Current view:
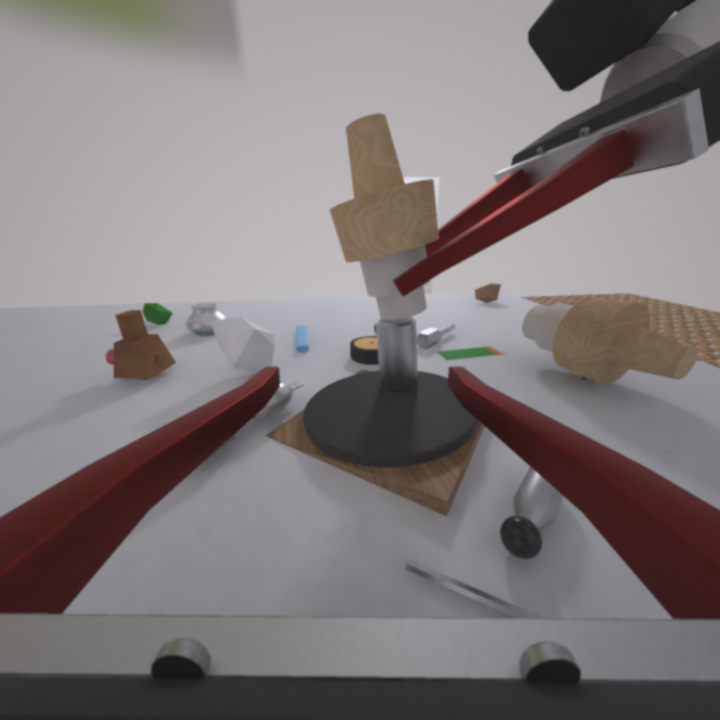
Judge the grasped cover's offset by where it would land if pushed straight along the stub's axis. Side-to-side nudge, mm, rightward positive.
-4.7 mm
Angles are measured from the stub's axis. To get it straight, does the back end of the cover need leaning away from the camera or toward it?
Away from the camera
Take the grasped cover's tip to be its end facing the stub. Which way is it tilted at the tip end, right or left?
right
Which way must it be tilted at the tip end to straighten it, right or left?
left
